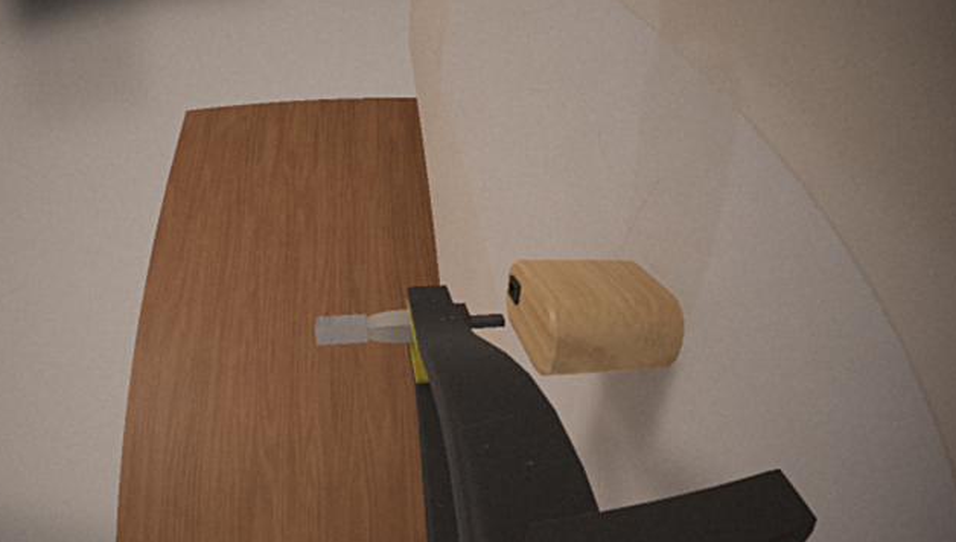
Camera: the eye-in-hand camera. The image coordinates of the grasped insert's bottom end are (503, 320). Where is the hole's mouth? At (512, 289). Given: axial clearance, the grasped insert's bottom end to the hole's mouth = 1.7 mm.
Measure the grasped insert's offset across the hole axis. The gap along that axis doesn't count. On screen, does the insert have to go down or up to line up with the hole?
Up

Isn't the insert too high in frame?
No

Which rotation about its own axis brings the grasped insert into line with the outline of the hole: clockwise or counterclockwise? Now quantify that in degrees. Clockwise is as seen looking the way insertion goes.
Unclear from this view: somewhere between 40° clockwise and 9° counterclockwise. A closer look or another angle would help.

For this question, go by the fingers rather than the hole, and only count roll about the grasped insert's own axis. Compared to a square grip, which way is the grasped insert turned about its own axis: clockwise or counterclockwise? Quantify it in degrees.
Hard to tell from this view: probably between 35° clockwise and 14° counterclockwise. A closer look or another angle would help.

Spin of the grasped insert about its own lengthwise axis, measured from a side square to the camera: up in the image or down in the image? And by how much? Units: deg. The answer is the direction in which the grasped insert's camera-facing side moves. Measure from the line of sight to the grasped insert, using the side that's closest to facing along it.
Unclear from this view: probably between 14° up and 35° down. I'd look again from closer, or from another side.

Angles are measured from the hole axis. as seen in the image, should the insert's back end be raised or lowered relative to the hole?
it should be raised.

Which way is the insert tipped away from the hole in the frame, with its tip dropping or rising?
rising

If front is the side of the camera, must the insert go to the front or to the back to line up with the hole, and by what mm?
To the front, 4 mm.

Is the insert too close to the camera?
No.

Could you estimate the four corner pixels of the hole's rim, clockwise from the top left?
(510, 281), (515, 288), (514, 298), (509, 290)

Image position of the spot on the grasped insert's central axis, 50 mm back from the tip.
(342, 329)

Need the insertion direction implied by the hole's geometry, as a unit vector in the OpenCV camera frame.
[1.00, -0.02, -0.02]

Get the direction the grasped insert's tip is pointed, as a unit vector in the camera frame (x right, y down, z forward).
[1.00, -0.06, -0.03]

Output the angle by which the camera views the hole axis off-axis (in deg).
73°

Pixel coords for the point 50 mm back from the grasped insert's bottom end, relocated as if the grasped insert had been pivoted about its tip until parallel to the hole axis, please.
(342, 324)

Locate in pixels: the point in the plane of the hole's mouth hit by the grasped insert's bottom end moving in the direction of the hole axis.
(508, 320)

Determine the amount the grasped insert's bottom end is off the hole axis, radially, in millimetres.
10 mm
